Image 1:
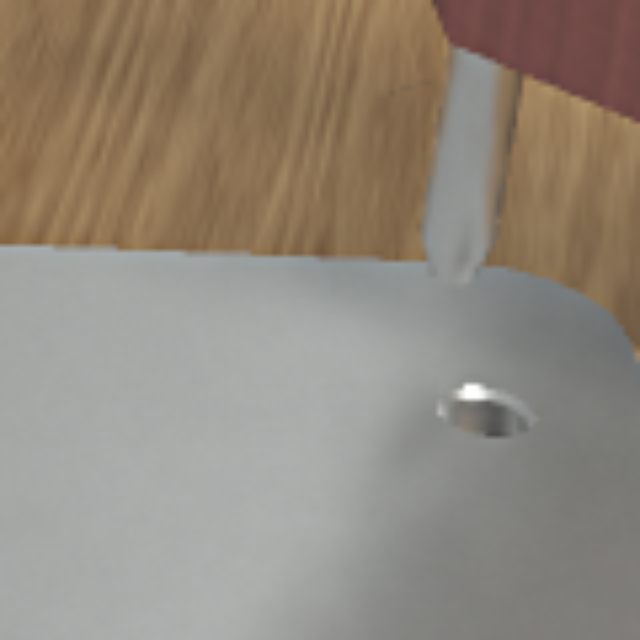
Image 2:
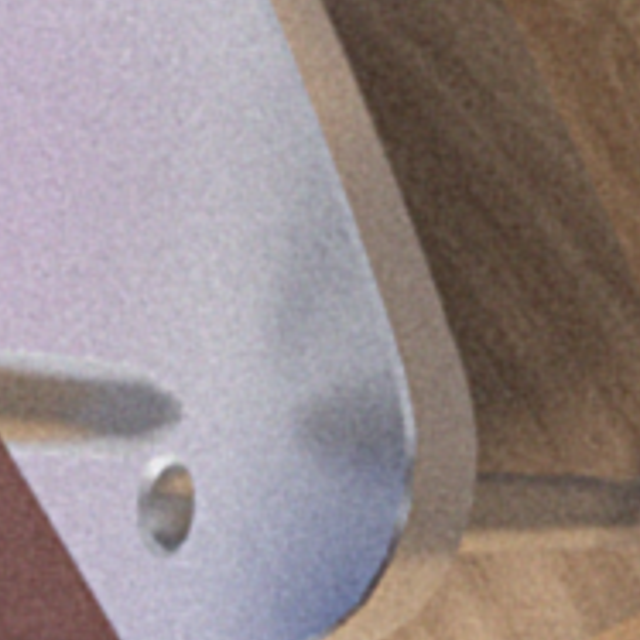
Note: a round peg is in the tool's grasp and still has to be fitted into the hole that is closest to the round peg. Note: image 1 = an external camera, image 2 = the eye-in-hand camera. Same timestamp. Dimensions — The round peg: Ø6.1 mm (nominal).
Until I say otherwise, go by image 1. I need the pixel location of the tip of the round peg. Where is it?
x=451, y=275
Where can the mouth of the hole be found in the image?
x=485, y=411
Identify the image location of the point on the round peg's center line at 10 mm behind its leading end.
x=470, y=159
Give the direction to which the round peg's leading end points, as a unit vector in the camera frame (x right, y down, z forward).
[-0.15, 0.93, 0.35]
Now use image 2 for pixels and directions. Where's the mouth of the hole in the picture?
x=164, y=505
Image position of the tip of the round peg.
x=168, y=414
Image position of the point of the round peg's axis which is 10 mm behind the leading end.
x=33, y=403
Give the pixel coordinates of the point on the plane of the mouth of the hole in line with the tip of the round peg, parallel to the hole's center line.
x=243, y=419
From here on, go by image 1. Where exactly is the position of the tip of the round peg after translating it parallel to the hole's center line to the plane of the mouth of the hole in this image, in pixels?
x=440, y=345
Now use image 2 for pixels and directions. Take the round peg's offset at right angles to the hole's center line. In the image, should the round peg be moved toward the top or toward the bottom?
Bottom
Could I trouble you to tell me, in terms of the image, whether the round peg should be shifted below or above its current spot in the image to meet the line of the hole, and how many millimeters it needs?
Below, 6.2 mm
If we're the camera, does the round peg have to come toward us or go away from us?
away from us
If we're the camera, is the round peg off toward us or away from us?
toward us
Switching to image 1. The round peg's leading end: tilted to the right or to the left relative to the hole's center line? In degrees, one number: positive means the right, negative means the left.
0
